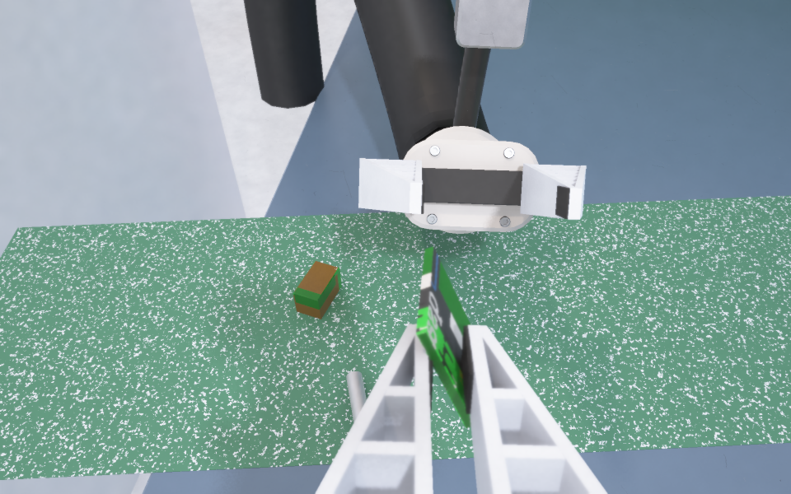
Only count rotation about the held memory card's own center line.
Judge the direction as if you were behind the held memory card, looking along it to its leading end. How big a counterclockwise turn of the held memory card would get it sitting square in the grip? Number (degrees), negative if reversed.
-25

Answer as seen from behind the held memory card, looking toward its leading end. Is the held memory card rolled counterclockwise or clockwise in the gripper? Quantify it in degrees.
Counterclockwise, 25°

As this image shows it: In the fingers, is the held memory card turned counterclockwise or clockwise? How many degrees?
Counterclockwise, 25°
